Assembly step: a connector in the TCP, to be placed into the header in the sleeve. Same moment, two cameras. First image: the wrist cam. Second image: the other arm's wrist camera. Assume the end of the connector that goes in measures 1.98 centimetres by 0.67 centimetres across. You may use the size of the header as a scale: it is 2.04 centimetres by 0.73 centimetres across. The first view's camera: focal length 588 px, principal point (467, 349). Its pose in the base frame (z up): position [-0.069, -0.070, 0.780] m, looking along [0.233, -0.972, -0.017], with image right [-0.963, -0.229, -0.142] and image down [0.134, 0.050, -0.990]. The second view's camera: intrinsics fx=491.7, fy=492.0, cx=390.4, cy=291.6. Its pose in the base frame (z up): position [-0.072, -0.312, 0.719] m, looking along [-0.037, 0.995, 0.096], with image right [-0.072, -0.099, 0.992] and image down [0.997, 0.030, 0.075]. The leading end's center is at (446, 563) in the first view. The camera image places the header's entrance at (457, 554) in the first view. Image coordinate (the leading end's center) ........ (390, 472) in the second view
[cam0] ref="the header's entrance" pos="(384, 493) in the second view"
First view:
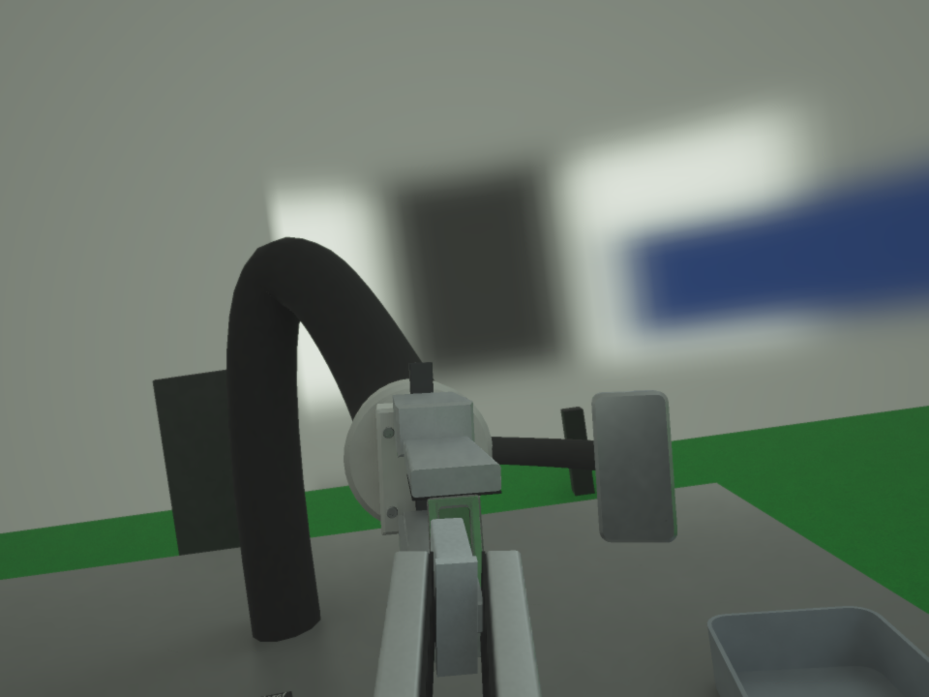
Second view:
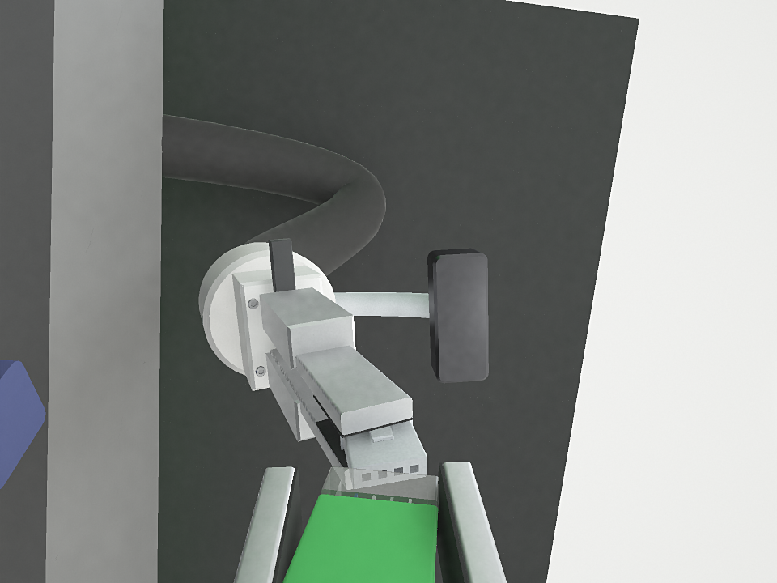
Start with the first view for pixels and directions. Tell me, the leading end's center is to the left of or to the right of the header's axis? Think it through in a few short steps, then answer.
Leading end at (446, 563), header at (457, 554)
Gap along the axis ≈ 11.4 mm
Pushed straight in, it lands at (447, 554)
Its miss has a component of 10.0 px to the left
Scale that way ≈ 4.43 px/mm
Offset = 10.0 / 4.43 = 2.3 mm
So: Left
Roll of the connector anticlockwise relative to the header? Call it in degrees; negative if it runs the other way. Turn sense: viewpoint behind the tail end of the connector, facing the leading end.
-3
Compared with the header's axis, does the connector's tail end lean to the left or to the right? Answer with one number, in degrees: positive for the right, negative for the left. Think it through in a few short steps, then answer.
Leading end at (446, 563)
10 mm back along its center line: (451, 589)
If it were straight, that would be at (446, 571)
The difference has a component of 5.0 px to the right
At about 5.27 px/mm, that's 5.0 / 5.27 = 0.9 mm
Its tail end leans asin(0.9 / 10) = 5° that way, so its leading end points to the left
So: +5
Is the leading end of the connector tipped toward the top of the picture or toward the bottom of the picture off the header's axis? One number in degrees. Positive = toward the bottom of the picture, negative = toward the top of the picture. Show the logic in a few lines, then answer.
Leading end at (446, 563)
10 mm back along its center line: (451, 589)
If it were straight, that would be at (446, 571)
The difference has a component of 18.9 px toward the bottom of the picture
At about 5.57 px/mm, that's 18.9 / 5.57 = 3.4 mm
Its tail end leans asin(3.4 / 10) = 20° that way, so its leading end points toward the top of the picture
So: -20
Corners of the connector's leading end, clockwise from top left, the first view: (430, 518), (463, 516), (463, 605), (431, 608)
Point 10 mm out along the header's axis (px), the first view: (457, 561)
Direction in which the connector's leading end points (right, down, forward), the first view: [-0.13, -0.16, 0.98]
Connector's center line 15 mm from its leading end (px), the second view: (379, 438)
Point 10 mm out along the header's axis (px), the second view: (389, 468)
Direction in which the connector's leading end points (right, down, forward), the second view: [0.22, 0.31, -0.92]
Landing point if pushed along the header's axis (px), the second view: (384, 501)
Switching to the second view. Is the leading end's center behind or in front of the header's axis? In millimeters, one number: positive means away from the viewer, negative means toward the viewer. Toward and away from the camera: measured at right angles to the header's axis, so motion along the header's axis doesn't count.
+2.2
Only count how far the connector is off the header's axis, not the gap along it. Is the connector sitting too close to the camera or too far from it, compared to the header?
Too far
